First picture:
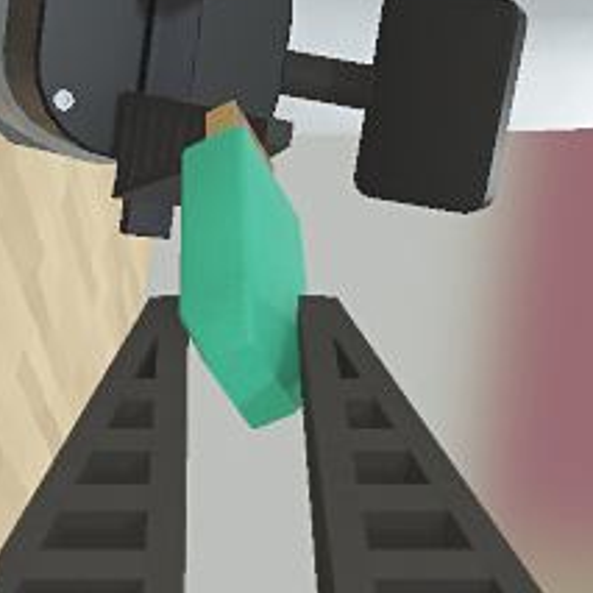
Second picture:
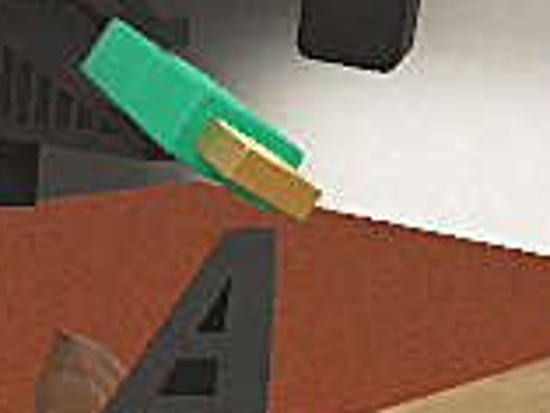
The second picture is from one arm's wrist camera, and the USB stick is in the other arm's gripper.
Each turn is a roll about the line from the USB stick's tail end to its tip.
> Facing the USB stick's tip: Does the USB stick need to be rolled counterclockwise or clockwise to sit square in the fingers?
Counterclockwise
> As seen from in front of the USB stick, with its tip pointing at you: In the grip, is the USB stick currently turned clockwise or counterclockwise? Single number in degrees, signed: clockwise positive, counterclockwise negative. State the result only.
29.2
